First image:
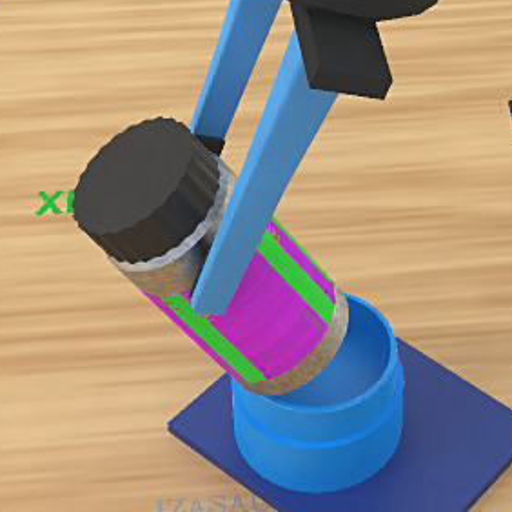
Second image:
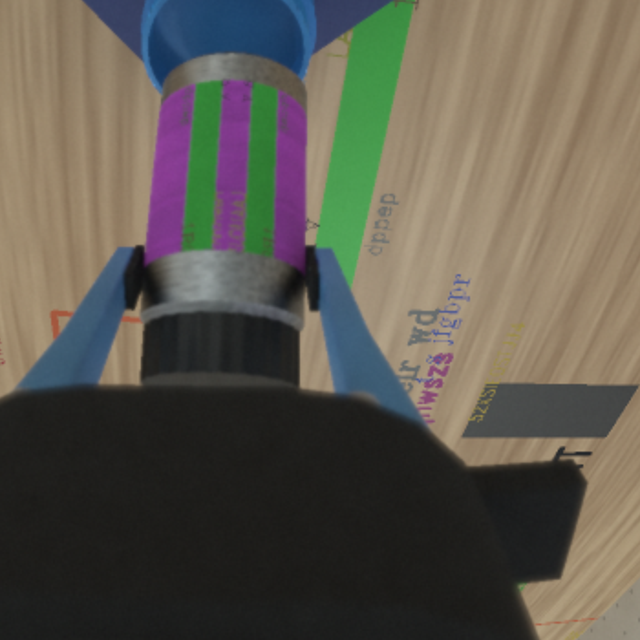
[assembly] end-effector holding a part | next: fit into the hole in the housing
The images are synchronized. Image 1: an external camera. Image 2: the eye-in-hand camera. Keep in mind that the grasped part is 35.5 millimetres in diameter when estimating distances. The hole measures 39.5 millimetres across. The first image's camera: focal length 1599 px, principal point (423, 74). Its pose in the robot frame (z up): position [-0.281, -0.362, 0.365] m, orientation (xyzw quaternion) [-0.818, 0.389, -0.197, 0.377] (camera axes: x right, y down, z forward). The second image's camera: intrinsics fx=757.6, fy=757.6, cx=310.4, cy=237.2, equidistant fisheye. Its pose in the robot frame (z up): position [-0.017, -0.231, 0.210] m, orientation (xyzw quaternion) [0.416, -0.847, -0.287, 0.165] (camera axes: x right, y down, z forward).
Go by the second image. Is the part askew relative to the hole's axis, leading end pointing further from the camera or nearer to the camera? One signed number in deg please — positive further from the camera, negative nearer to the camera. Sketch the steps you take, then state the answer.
If it were straight, the part would be seen about 27° from end-on
It's seen about 57° from end-on
Its tail end leans 57 - 27 = 30° further from the camera, so its leading end points nearer to the camera
Answer: -30

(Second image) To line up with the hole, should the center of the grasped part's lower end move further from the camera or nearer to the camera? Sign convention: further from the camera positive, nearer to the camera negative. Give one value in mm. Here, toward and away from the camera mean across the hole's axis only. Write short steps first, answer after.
The second image: leading end at (235, 88), hole at (225, 51)
The first image: leading end at (293, 339), hole at (317, 347)
Let g be the gap along the axis, d the offset away from the second image's camera, and s the offset to the right in the second image
s ≈ 3.4 mm
In the second image it looks 8.9 mm out along the axis: 0.42 g + 0.91 d - 0.02 s = 8.9
In the first image it looks 2.4 mm out along the axis: 0.65 g - 0.03 d - 0.76 s = 2.4
Solving: g = 8.0 mm, d = 6.2 mm
Answer: -6.2
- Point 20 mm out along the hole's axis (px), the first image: (316, 296)
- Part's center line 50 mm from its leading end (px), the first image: (187, 231)
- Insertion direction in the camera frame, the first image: [-0.03, 0.77, 0.64]
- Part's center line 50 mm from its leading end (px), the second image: (224, 282)
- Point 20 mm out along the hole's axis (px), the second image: (220, 87)
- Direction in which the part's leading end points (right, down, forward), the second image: [0.01, -0.93, 0.37]
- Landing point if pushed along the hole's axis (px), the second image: (236, 74)
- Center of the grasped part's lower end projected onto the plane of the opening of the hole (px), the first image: (294, 359)
